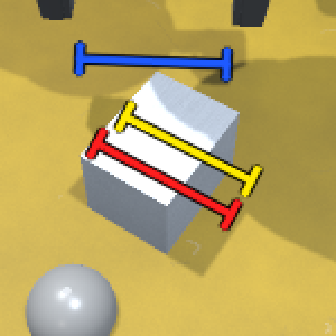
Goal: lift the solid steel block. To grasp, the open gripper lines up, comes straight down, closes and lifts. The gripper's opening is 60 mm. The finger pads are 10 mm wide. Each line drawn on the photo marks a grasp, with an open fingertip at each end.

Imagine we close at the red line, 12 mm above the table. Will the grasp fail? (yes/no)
no
